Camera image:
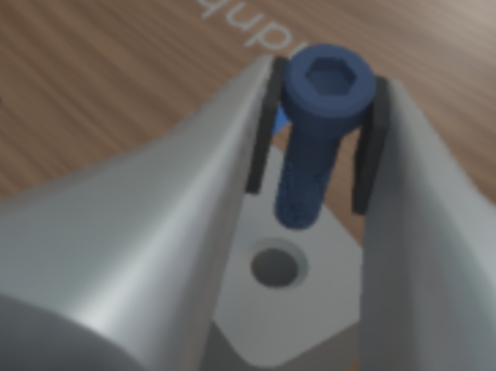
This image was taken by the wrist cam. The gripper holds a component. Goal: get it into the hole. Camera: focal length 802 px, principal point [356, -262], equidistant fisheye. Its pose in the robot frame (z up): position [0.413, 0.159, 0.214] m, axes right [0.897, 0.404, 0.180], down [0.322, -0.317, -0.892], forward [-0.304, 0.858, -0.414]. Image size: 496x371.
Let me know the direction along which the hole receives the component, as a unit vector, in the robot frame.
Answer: [0.00, 0.00, -1.00]
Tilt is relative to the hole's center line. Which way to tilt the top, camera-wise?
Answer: Away from the camera.
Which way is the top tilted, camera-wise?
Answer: Toward the camera.
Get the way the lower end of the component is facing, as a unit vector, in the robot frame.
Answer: [-0.02, 0.08, -1.00]
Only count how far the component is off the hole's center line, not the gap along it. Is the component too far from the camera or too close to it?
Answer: Too far from the camera, by 8 mm.
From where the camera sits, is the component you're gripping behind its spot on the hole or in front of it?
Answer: Behind
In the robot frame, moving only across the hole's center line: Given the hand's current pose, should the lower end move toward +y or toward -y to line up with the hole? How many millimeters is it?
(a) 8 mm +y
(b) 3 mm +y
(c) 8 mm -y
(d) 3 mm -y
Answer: c
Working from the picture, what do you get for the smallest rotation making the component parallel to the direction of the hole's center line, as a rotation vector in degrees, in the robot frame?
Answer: [-5, -1, 0]
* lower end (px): [295, 211]
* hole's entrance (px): [275, 264]
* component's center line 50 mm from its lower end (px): [328, 85]
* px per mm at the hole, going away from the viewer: 3.8
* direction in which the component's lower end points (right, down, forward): [-0.17, 0.85, 0.49]
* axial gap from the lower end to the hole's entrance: 12 mm
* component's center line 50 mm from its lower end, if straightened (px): [333, 66]
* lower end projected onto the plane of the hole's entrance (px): [289, 237]
